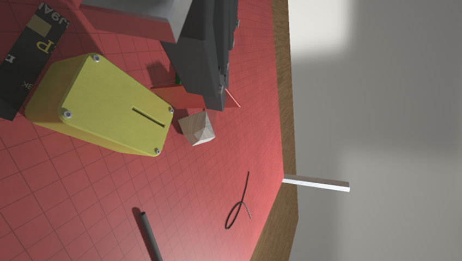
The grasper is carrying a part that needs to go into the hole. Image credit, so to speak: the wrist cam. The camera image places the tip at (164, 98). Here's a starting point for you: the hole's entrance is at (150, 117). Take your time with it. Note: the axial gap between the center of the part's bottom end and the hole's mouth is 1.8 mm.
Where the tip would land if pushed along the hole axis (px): (163, 98)
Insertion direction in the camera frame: [-0.89, -0.03, 0.46]
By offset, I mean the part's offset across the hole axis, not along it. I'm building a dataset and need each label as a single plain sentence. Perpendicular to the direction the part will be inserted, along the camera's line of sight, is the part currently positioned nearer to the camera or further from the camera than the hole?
It is positioned further from the camera.
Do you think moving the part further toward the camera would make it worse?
No
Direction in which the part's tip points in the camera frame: [-0.88, -0.03, 0.47]
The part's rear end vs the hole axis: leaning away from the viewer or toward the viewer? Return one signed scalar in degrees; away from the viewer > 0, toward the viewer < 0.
0
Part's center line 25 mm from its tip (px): (185, 97)
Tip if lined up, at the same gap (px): (151, 117)
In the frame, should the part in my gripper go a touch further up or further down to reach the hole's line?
down
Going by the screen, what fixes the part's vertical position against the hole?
Bring it lower
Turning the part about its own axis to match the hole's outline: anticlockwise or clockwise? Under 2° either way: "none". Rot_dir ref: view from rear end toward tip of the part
none
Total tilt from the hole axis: 0°
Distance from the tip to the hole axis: 23.7 mm
